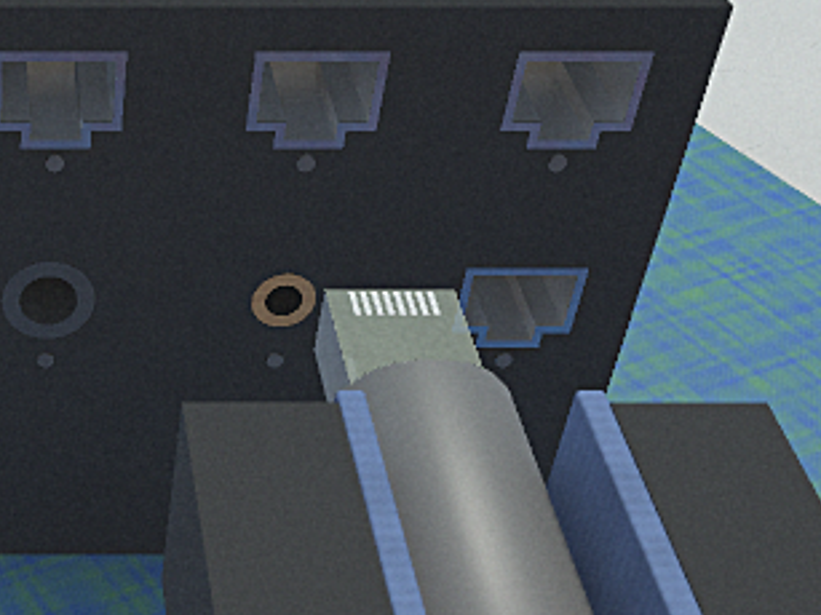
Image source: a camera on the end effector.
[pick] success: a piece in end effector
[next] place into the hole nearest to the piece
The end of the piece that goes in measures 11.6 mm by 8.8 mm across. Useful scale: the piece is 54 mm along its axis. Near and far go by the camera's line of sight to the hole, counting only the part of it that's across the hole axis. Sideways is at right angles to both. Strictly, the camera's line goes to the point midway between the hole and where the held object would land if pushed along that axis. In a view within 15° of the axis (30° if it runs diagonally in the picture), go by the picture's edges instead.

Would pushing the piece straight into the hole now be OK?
Yes. It's lined up and straight, so slide it straight in.
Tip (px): (383, 318)
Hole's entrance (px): (316, 91)
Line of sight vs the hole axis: 31°
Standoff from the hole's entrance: 41.3 mm
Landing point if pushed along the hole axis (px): (314, 92)
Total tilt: 0°
